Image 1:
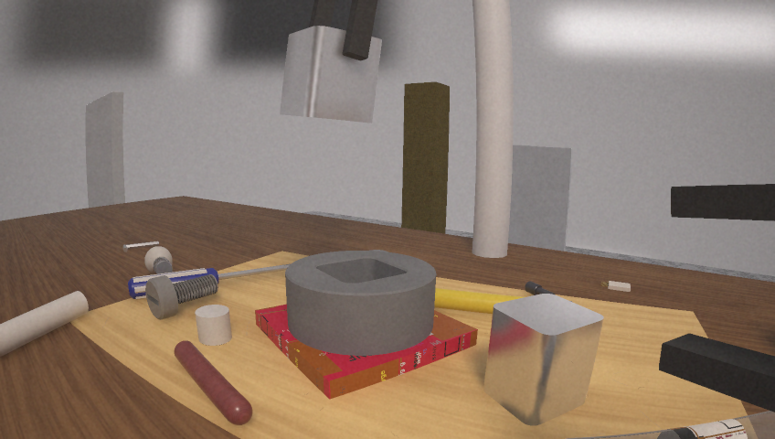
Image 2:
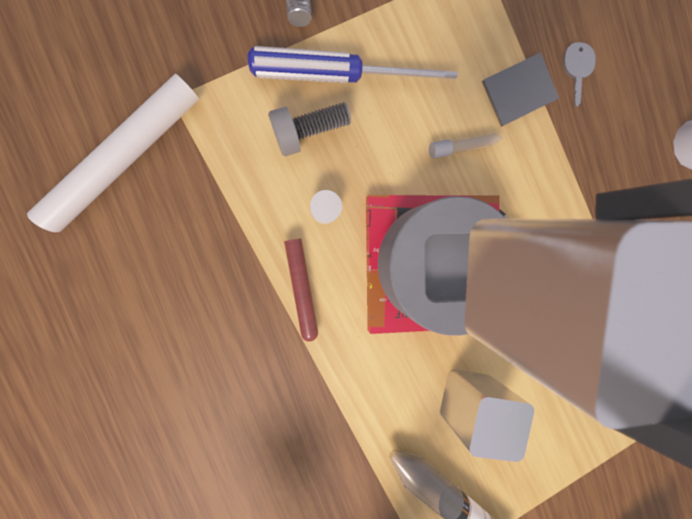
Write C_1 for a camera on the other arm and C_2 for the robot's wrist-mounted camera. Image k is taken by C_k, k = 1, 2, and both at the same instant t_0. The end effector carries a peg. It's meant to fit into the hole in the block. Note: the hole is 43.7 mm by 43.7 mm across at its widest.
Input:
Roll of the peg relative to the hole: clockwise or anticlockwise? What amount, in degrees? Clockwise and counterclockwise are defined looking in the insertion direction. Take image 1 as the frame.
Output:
0 degrees
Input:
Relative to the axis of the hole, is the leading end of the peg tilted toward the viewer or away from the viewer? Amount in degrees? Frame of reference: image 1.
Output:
4 degrees away
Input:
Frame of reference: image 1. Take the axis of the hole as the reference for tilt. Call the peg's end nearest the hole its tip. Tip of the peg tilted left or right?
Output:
Left
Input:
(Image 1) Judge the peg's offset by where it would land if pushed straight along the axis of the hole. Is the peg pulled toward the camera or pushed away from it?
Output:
pulled
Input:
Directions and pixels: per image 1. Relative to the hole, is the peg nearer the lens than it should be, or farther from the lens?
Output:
Nearer
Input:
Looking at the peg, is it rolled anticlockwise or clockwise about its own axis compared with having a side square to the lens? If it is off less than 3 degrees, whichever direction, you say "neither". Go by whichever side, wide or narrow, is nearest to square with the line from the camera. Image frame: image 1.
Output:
anticlockwise
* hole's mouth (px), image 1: (360, 268)
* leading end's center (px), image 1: (324, 118)
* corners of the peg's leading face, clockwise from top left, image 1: (276, 114), (307, 116), (338, 119), (376, 123)
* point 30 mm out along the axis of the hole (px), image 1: (360, 219)
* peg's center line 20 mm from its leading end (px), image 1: (328, 83)
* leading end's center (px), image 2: (521, 278)
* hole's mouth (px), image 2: (458, 267)
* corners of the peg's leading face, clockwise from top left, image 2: (470, 218), (578, 218), (565, 330), (463, 338)
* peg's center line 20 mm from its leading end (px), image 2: (572, 292)
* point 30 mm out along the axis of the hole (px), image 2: (485, 271)
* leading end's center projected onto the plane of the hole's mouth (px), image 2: (424, 263)
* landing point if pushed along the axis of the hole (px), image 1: (324, 273)
